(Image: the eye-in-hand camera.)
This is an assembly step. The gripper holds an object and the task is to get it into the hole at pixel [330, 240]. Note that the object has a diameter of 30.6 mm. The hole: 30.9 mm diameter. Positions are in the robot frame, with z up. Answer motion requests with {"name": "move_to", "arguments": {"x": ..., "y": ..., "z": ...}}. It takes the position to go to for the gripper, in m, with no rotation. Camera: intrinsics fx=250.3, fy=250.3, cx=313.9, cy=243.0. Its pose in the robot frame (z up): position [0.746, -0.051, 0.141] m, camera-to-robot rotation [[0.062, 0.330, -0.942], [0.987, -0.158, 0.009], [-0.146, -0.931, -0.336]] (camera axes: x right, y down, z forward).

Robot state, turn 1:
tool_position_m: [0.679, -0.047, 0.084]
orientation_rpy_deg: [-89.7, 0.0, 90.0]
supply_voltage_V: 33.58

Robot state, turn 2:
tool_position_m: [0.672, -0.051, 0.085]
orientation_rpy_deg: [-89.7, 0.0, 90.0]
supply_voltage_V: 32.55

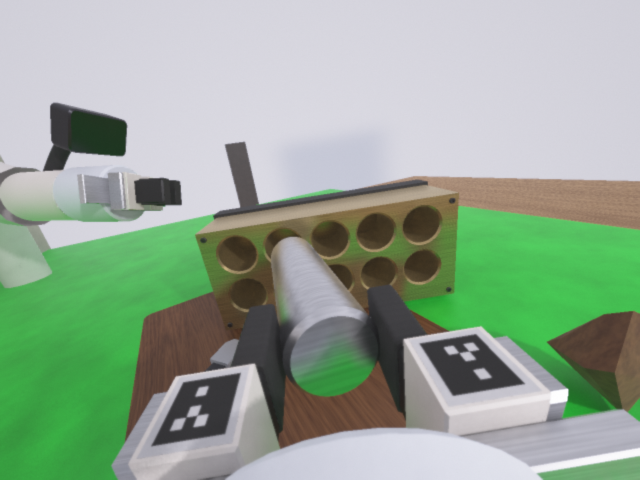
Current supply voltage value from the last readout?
32.55 V

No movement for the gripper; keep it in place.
{"name": "move_to", "arguments": {"x": 0.672, "y": -0.051, "z": 0.085}}

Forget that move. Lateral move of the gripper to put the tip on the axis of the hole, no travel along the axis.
{"name": "move_to", "arguments": {"x": 0.672, "y": -0.021, "z": 0.083}}
